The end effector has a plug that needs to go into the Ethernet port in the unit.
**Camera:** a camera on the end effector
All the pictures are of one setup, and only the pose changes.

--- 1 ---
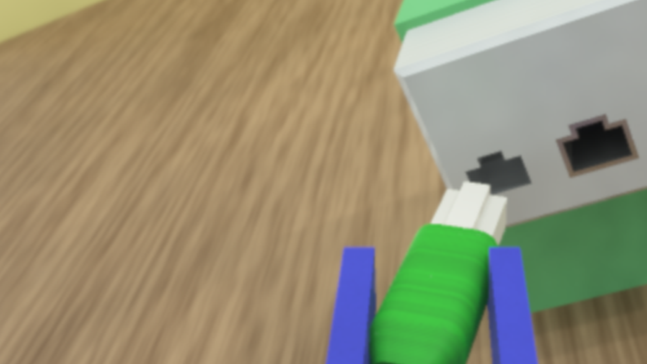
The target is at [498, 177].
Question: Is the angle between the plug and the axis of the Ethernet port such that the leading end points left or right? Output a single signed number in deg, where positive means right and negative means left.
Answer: +9.5
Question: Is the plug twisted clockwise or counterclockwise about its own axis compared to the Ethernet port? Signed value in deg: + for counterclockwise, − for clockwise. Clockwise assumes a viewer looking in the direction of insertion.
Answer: -21.9
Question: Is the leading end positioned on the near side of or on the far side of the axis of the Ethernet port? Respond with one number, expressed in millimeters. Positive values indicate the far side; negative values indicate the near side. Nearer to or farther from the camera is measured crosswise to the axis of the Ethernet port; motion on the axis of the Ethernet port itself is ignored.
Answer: +1
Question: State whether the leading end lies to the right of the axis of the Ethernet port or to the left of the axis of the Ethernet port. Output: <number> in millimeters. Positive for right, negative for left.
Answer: -4
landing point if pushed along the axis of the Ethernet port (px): [479, 180]
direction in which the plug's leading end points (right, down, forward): [0.27, -0.48, 0.84]
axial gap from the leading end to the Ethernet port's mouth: 10 mm

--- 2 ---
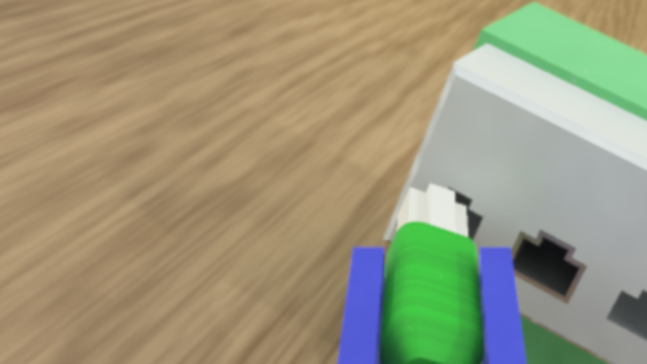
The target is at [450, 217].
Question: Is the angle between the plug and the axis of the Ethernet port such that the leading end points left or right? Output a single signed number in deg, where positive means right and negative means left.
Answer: -20.2
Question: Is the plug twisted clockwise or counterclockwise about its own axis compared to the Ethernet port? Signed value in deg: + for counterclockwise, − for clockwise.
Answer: -1.3
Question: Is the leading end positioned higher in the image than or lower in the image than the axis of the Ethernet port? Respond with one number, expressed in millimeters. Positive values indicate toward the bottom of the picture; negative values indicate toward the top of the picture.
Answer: -2
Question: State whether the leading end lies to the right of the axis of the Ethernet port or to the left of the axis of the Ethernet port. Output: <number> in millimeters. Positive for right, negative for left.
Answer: -3
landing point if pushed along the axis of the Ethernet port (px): [436, 205]
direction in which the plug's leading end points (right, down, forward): [0.00, -0.45, 0.89]
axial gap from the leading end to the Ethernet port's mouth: 3 mm

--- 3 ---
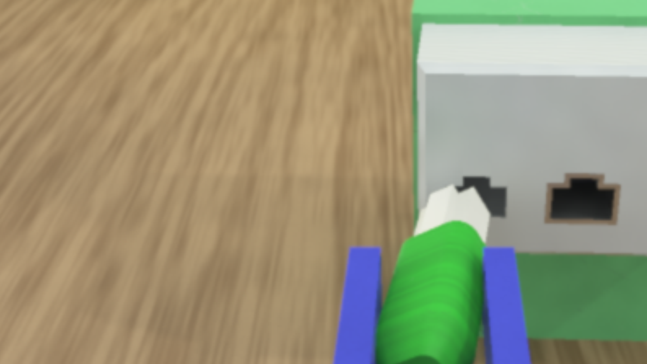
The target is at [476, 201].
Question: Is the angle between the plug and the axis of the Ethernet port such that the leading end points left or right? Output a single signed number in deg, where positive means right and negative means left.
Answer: +6.0
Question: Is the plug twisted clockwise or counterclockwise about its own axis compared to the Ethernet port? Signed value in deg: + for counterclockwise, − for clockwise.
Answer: +30.2
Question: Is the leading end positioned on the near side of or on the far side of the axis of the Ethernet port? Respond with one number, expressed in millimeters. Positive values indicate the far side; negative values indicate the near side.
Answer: +1
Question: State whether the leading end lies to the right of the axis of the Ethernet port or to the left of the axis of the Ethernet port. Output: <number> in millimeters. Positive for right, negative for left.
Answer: -4
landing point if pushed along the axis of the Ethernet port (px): [455, 207]
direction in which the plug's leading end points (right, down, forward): [0.14, -0.44, 0.89]
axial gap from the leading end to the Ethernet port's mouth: 2 mm

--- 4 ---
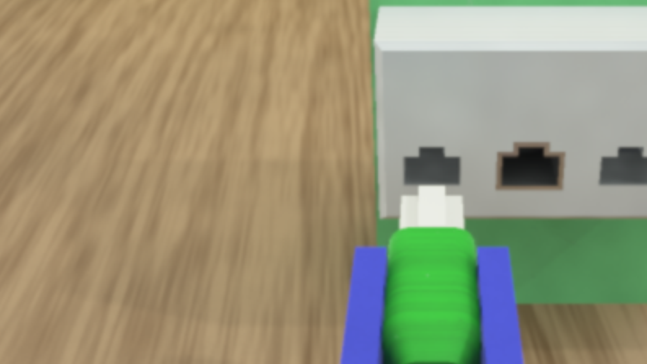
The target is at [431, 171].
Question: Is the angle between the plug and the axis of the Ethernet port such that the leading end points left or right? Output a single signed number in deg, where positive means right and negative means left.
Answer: 0.0
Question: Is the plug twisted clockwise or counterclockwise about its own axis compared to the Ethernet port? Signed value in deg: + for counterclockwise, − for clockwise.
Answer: 0.0
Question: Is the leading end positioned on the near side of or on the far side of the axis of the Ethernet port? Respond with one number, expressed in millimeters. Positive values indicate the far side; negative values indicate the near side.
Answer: 0
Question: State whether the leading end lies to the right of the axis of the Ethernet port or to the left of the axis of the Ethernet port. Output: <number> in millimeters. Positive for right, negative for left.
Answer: 0
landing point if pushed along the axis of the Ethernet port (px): [431, 171]
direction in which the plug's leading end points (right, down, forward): [0.00, -0.45, 0.89]
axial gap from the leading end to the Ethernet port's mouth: 16 mm

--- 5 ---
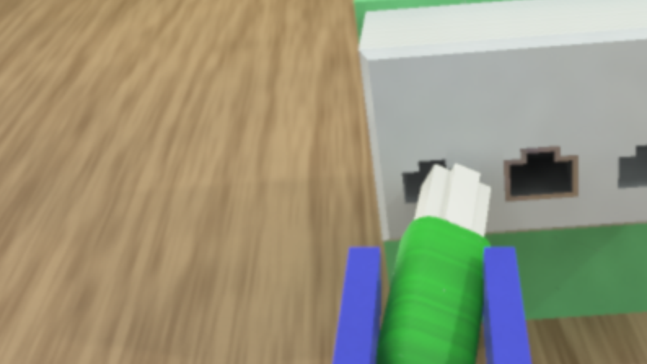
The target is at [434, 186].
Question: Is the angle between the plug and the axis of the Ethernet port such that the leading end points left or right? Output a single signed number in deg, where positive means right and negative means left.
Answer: +8.7
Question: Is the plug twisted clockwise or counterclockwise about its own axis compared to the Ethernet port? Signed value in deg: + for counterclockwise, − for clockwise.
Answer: -28.5
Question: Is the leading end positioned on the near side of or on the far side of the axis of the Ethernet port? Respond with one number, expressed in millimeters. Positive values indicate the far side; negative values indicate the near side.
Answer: -1
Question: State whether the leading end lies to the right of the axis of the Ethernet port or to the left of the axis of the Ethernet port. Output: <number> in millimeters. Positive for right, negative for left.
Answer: +4
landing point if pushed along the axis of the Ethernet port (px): [456, 182]
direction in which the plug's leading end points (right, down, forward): [0.14, -0.65, 0.75]
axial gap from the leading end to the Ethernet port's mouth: 1 mm

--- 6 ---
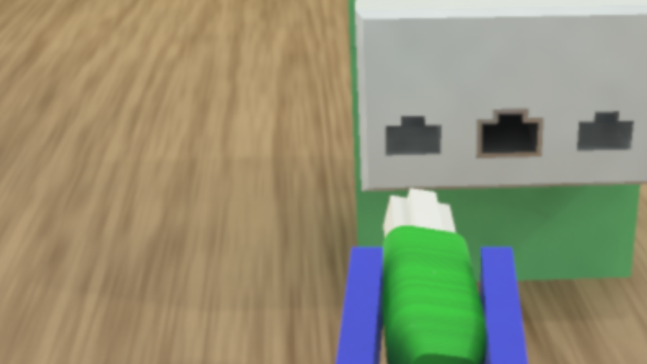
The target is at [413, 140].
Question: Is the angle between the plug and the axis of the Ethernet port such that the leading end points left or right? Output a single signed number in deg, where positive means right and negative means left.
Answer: -2.3
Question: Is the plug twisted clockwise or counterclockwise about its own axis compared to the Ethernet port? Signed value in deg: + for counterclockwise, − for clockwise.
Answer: -13.2
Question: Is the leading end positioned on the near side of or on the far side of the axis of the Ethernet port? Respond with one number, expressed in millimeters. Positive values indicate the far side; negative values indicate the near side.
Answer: +6
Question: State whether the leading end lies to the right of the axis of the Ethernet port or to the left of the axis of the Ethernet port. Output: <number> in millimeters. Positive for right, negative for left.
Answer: -1
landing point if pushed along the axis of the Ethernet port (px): [412, 166]
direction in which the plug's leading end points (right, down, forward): [-0.09, -0.41, 0.91]
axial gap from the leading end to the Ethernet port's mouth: 21 mm

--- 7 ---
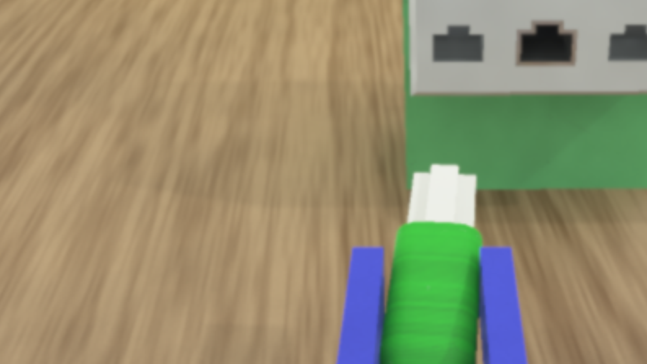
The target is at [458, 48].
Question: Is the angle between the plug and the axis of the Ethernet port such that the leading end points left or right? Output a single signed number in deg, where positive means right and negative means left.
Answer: +5.2
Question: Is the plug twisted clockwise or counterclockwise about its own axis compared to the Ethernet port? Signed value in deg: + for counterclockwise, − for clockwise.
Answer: -0.4
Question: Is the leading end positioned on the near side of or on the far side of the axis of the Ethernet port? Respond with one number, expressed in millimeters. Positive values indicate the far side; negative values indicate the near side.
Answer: +9
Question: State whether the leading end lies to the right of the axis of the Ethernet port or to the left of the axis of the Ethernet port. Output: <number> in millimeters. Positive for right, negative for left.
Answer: -4
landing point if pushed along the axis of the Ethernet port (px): [442, 83]
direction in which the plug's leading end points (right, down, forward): [0.08, -0.65, 0.76]
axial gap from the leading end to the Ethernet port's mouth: 49 mm
